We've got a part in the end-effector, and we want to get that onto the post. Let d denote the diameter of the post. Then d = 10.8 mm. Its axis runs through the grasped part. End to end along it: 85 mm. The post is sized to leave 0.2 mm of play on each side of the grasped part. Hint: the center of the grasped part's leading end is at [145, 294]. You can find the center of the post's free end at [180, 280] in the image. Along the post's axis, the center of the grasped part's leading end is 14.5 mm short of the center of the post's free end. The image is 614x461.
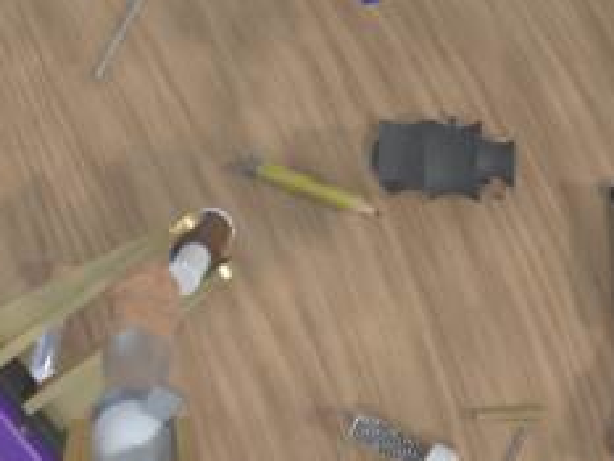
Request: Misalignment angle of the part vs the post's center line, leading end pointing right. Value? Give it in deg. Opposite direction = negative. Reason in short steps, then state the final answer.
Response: Leading end at [145, 294]
50 mm back along its center line: [137, 378]
If it were straight, that would be at [99, 360]
The difference has a component of 37.7 px right
At about 4.0 px/mm, that's 37.7 / 4.0 = 9.4 mm
Its tail end leans asin(9.4 / 50) = 11° that way, so its leading end points left
So: -11
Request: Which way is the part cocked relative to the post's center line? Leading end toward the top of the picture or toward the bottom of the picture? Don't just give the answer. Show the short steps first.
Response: Leading end at [145, 294]
50 mm back along its center line: [137, 378]
If it were straight, that would be at [99, 360]
The difference has a component of 15.8 px toward the bottom of the picture
At about 3.71 px/mm, that's 15.8 / 3.71 = 4.3 mm
Its tail end leans asin(4.3 / 50) = 5° that way, so its leading end points toward the top of the picture
So: Up
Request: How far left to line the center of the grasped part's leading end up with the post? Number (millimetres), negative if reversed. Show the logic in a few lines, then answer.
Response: Leading end at [145, 294], post at [180, 280]
Gap along the axis ≈ 14.5 mm
Pushed straight on, it lands at [155, 279]
Its miss has a component of 24.9 px left
Scale that way ≈ 3.11 px/mm
Offset = 24.9 / 3.11 = 8.0 mm
So: -8.0
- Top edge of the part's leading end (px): [145, 261]
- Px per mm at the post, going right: 3.1
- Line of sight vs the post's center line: 21°
